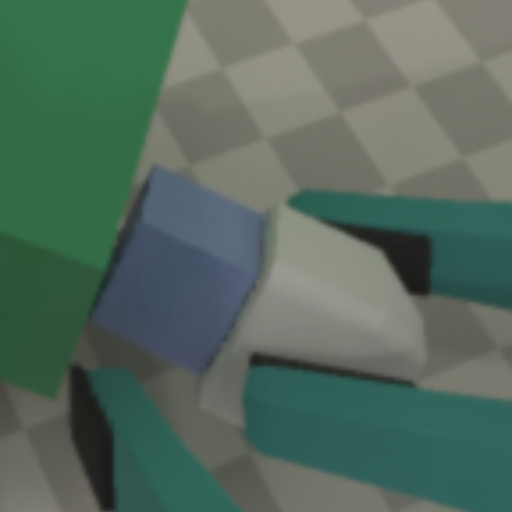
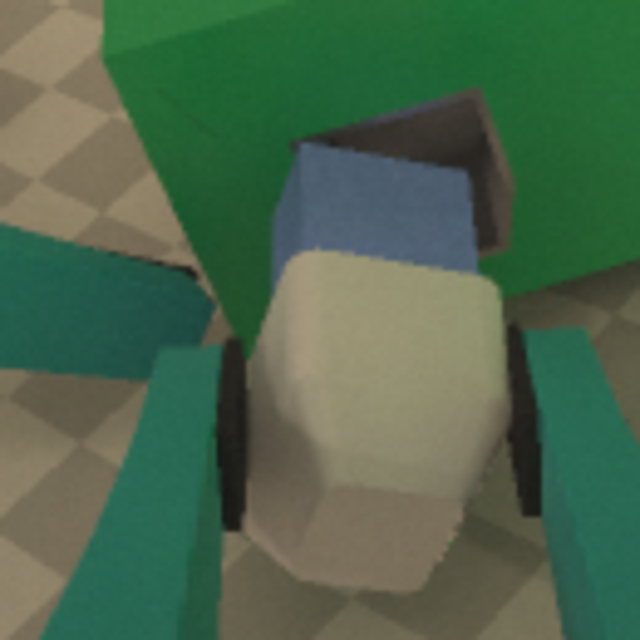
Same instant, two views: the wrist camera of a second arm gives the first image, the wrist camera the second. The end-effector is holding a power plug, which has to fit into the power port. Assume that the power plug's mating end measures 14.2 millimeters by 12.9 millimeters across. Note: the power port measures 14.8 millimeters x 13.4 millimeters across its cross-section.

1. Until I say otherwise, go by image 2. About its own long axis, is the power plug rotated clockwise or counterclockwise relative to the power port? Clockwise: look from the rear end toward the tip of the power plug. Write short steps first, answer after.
Across its tip, its midline runs from [276, 205] to [439, 233]
Matched to the power port, that would run from [278, 238] to [440, 200]
So it's rolled about 33° clockwise
Answer: Clockwise
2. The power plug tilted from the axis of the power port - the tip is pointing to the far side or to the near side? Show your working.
Tip at [359, 219]
30 mm back along its center line: [375, 536]
If it were straight, that would be at [393, 507]
The difference has a component of 28.6 px to the far side
At about 9.98 px/mm, that's 28.6 / 9.98 = 2.9 mm
Its rear end leans asin(2.9 / 30) = 6° that way, so its tip points to the near side
Answer: Near side
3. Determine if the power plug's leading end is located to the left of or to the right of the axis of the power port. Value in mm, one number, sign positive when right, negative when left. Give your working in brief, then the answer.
Tip at [359, 219], power port at [415, 193]
Gap along the axis ≈ 1.2 mm
Pushed straight in, it lands at [357, 209]
Its miss has a component of 59.0 px left
Scale that way ≈ 13.09 px/mm
Offset = 59.0 / 13.09 = 4.5 mm
Answer: -4.5
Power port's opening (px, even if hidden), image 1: [119, 203]
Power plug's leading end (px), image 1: [119, 244]
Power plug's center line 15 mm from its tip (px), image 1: [254, 309]
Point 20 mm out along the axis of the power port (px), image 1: [305, 270]
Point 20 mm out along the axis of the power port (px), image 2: [443, 372]
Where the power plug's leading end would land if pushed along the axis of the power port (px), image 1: [108, 240]
